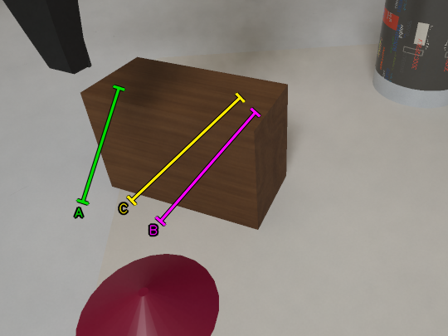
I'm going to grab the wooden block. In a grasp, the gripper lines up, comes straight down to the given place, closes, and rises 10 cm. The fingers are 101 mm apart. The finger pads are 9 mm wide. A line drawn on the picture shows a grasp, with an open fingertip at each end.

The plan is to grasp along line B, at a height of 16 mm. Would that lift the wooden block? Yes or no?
Yes
